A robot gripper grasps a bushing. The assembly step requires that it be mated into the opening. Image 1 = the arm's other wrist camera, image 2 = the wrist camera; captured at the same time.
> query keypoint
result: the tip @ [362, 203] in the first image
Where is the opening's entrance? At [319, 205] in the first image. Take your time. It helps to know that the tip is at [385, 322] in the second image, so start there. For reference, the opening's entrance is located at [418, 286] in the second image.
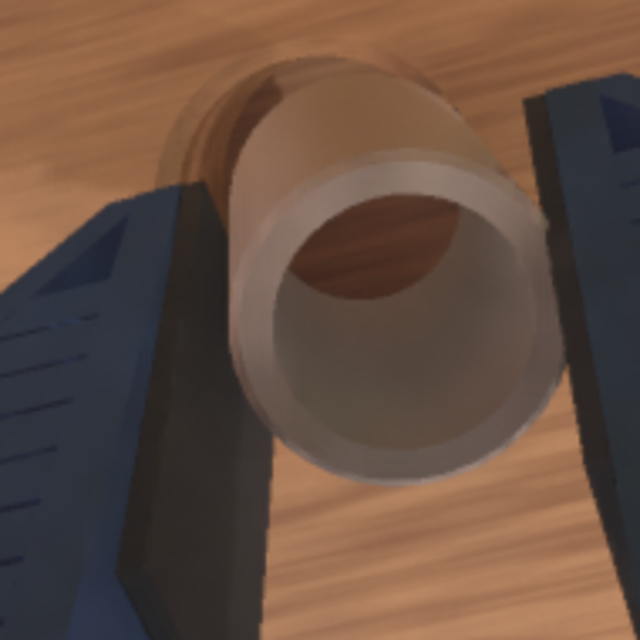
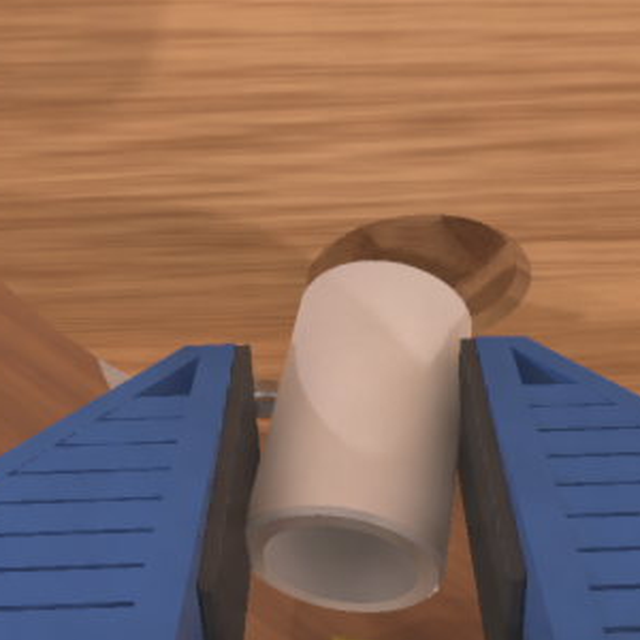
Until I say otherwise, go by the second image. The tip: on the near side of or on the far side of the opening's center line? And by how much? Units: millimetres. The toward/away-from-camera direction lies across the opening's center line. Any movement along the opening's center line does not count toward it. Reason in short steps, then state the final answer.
The second image: tip at [385, 322], opening at [418, 286]
The first image: tip at [362, 203], opening at [319, 205]
Let g be the gap along the axis, d the offset away from the second image's camera, and s the offset to the right in the second image
s ≈ -3.4 mm
In the second image it looks 3.1 mm out along the axis: 0.82 g + 0.58 d + 0.01 s = 3.1
In the first image it looks 1.6 mm across the axis (down is positive): -0.92 d - 0.39 s = 1.6
Solving: g = 4.0 mm, d = -0.3 mm
=> 0.3 mm to the near side
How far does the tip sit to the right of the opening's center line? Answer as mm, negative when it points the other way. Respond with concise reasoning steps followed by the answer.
Tip at [385, 322], opening at [418, 286]
Gap along the axis ≈ 4.1 mm
Pushed straight in, it lands at [383, 286]
Its miss has a component of 35.1 px left
Scale that way ≈ 10.4 px/mm
Offset = 35.1 / 10.4 = 3.4 mm
=> -3.4
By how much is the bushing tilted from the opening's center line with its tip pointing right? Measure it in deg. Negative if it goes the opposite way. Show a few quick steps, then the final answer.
Tip at [385, 322]
20 mm back along its center line: [351, 505]
If it were straight, that would be at [396, 522]
The difference has a component of 42.0 px left
At about 12.16 px/mm, that's 42.0 / 12.16 = 3.5 mm
Its tail end leans asin(3.5 / 20) = 10° that way, so its tip points right
=> +10
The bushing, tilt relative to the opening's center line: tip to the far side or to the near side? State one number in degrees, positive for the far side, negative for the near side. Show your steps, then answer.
If it were straight, the bushing would be seen about 57° from end-on
It's seen about 49° from end-on
Its tail end leans 57 - 49 = 8° to the near side, so its tip points to the far side
=> +8
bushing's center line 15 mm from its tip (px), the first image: [384, 265]
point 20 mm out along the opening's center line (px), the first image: [258, 258]
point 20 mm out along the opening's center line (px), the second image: [433, 476]
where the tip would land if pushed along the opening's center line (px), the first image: [370, 195]
